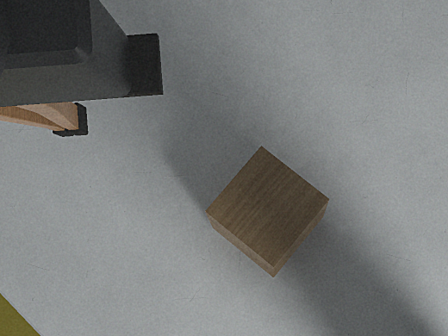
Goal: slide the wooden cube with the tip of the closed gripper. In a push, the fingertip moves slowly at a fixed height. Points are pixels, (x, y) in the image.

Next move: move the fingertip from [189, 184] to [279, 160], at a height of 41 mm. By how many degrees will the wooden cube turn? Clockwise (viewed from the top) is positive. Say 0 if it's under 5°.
28
